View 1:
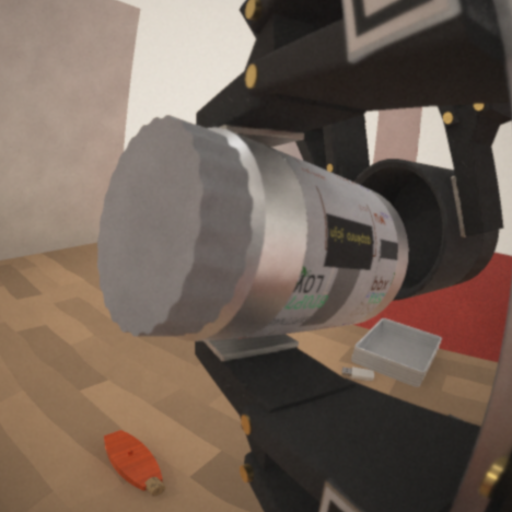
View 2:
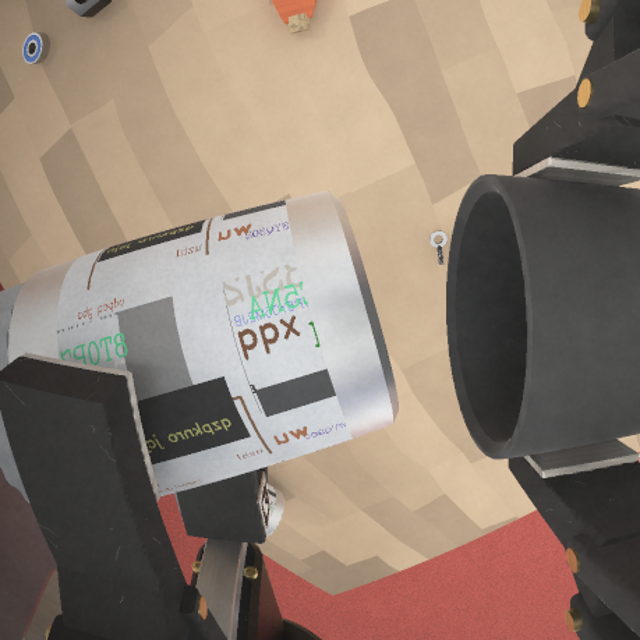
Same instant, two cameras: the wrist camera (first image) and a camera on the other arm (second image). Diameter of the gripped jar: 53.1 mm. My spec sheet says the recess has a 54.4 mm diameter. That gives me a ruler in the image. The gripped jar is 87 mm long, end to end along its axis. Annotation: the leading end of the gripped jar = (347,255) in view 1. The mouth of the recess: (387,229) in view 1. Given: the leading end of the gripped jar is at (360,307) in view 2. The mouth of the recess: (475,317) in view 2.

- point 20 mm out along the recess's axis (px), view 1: (355,230)
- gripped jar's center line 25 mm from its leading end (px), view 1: (308,250)
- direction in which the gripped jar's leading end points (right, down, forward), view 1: [0.76, 0.20, 0.61]
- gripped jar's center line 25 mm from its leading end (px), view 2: (255,337)
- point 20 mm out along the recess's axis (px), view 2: (382,319)
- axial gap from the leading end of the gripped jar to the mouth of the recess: 24 mm
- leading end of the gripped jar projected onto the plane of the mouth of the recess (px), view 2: (464,306)
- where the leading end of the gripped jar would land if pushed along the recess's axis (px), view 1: (386,252)
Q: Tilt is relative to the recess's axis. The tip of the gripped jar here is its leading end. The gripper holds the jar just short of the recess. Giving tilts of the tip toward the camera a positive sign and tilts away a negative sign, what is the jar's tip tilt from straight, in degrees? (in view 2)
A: -4°
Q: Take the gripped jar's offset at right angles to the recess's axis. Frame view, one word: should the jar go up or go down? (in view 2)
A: down
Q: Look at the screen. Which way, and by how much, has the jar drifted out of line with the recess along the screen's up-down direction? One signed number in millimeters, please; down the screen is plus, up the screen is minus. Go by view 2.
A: -3 mm
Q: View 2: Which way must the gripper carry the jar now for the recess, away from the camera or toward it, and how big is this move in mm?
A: Toward the camera, 9 mm.
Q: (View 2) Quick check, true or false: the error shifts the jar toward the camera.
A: False
